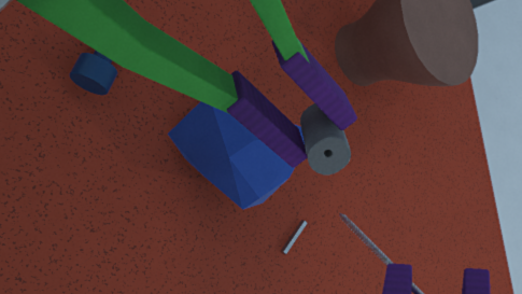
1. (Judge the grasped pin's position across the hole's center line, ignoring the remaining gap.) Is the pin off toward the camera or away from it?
away
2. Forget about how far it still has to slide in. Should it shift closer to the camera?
Yes
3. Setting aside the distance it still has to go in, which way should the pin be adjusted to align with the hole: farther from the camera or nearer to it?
Nearer
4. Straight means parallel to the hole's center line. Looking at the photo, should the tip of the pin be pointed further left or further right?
It should be pointed further right.
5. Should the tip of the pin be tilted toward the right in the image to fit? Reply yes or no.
yes
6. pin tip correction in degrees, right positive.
19
